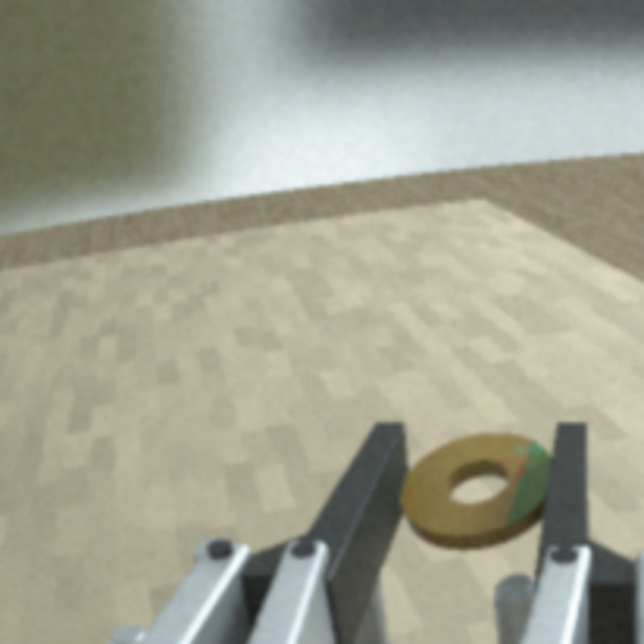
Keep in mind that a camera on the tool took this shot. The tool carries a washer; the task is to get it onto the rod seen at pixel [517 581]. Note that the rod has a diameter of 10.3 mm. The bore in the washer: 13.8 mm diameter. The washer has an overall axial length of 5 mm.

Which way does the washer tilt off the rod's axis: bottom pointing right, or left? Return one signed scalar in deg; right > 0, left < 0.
9

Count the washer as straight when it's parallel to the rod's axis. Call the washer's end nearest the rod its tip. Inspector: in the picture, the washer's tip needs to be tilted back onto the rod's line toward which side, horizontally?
Left

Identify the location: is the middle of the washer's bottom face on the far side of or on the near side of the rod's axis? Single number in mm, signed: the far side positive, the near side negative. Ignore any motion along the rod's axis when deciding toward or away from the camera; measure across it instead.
13.1

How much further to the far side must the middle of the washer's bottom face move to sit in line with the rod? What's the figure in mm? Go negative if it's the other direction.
-13.1
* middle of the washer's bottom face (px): (481, 497)
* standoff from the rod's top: 13.2 mm

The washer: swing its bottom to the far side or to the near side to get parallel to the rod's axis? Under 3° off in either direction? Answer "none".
near side
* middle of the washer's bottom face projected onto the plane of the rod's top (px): (485, 550)
